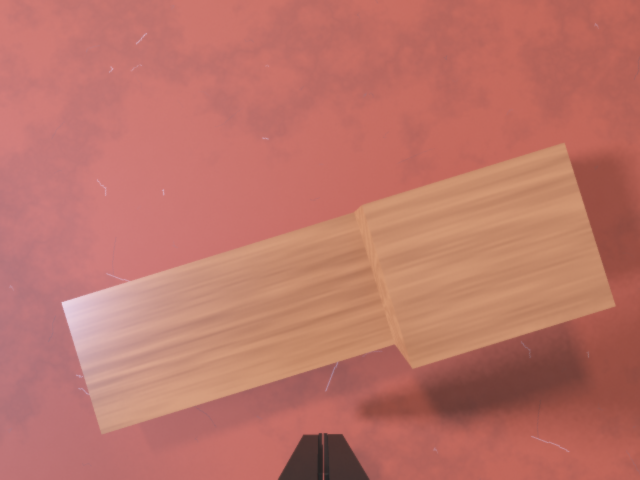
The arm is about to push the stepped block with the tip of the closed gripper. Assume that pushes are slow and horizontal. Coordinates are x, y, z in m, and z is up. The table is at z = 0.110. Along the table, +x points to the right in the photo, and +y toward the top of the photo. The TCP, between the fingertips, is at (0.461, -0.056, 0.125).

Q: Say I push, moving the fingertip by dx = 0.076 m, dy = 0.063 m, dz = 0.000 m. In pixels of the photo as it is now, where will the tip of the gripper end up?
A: (576, 230)

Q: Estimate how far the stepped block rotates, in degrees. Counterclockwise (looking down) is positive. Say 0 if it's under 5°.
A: 14
